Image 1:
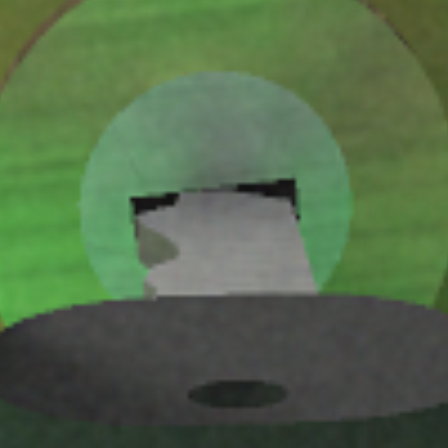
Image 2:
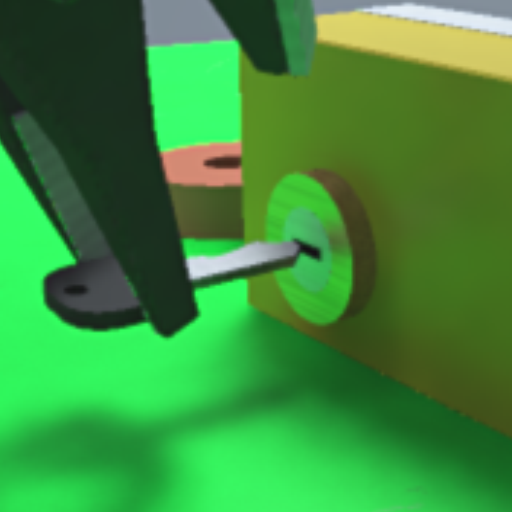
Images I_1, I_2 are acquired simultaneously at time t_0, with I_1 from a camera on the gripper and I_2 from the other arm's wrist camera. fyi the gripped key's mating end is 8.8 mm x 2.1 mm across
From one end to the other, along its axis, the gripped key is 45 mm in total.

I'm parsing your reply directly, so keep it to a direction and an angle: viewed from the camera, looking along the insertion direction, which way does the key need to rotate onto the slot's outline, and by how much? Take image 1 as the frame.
counterclockwise 5°

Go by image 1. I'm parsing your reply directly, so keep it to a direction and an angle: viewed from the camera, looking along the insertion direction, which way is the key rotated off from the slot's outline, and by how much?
clockwise 5°

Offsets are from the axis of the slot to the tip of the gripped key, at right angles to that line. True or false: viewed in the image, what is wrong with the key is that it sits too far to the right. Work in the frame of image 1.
False

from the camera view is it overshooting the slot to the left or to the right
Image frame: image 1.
to the left
